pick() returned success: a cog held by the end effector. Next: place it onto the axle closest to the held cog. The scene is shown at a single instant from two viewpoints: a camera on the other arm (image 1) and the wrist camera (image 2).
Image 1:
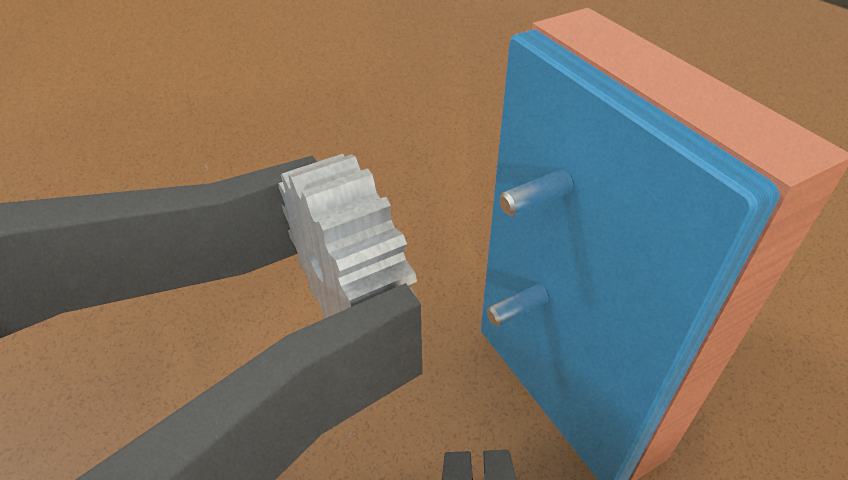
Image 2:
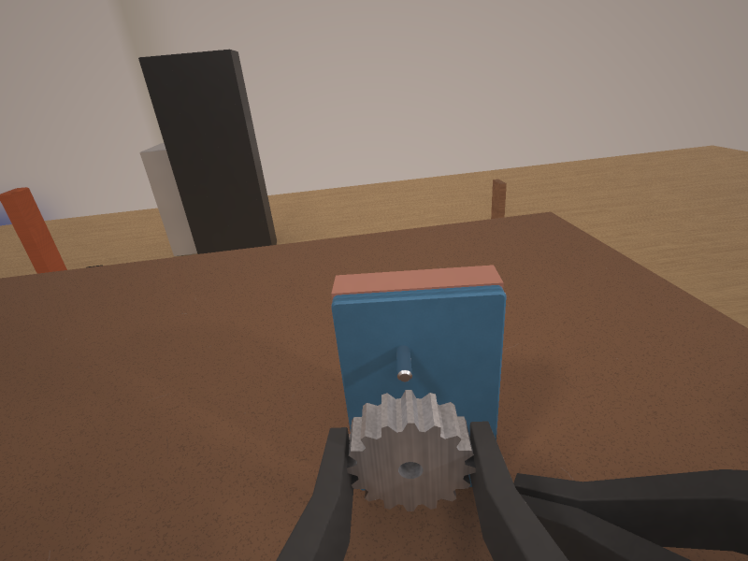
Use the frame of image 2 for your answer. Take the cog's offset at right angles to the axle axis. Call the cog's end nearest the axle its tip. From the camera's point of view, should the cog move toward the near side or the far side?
Toward the far side.
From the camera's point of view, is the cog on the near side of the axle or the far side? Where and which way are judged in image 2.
The near side.
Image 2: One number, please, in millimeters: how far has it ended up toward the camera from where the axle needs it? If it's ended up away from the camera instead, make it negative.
+5 mm
